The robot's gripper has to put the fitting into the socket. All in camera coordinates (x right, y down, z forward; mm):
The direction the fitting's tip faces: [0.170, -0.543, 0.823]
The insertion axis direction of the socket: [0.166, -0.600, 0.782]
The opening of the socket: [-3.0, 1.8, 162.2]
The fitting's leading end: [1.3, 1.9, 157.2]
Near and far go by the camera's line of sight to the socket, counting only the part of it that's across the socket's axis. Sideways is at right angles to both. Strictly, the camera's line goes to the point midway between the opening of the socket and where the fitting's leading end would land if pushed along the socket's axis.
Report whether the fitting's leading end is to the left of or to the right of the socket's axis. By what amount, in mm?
right, 4.1 mm
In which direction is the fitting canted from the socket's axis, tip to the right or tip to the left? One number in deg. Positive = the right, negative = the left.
1
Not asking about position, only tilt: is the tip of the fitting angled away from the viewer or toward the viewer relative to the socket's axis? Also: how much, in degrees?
away, 4 degrees
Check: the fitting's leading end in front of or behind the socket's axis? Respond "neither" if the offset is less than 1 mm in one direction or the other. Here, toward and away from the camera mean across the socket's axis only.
in front
